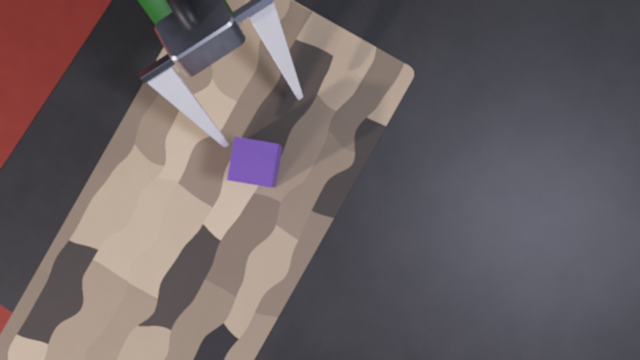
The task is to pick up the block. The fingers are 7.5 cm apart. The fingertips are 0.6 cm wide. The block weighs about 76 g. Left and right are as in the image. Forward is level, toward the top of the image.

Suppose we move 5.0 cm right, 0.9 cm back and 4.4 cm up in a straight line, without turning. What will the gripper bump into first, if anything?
The block
